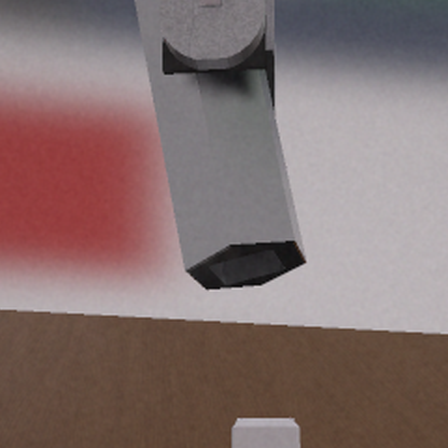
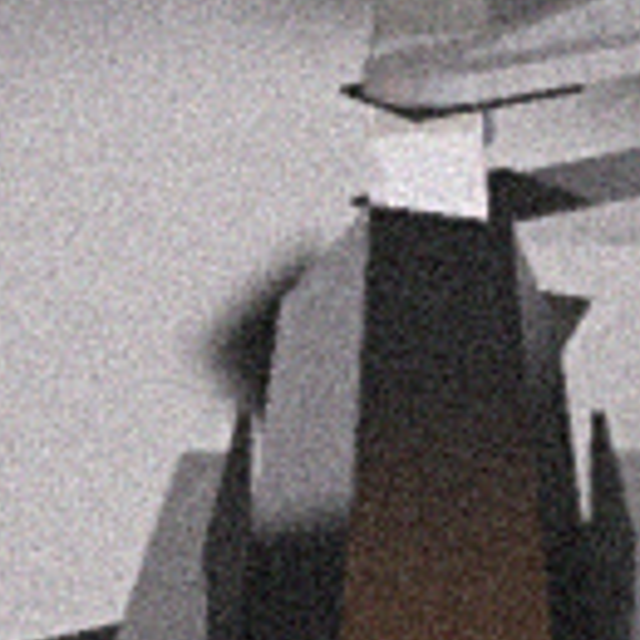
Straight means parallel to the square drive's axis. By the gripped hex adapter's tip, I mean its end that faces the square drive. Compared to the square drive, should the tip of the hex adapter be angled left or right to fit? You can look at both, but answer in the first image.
Left.
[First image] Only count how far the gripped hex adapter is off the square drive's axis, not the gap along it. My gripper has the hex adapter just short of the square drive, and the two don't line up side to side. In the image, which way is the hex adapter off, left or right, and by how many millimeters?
Left, 2.4 mm
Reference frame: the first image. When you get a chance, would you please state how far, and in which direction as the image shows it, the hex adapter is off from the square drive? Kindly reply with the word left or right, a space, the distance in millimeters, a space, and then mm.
left 2.4 mm
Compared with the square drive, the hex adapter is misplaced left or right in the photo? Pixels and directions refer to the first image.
Left
